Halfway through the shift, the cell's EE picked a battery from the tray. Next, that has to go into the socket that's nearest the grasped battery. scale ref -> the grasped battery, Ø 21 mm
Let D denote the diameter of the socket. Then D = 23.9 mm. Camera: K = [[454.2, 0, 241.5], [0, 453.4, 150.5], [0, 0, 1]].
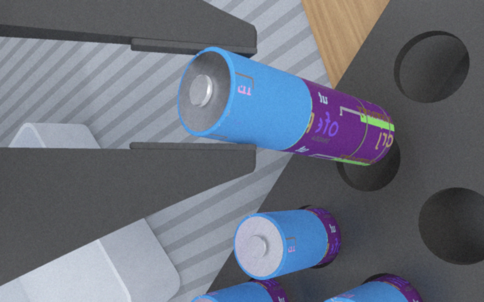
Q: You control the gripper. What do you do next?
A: Tilt the battery's back end 2° toward the bottom of the picture and 9° to the near side, pivoting on its tip. Shift the battery 7.8 mm toward the bottom of the picture and 1.7 mm to the far side. Then slide it straight in.
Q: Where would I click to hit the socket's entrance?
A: (366, 157)
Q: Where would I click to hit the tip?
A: (365, 134)
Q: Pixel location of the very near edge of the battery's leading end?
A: (394, 138)
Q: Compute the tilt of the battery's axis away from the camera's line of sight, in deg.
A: 32°
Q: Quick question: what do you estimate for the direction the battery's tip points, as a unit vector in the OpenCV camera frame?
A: [0.72, 0.12, 0.68]
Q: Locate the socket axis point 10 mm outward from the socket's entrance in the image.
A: (354, 156)
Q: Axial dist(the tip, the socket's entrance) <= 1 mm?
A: no
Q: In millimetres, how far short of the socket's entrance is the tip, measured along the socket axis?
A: 8.4 mm
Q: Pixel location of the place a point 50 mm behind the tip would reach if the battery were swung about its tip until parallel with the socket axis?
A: (284, 117)
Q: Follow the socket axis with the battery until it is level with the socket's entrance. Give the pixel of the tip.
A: (375, 136)
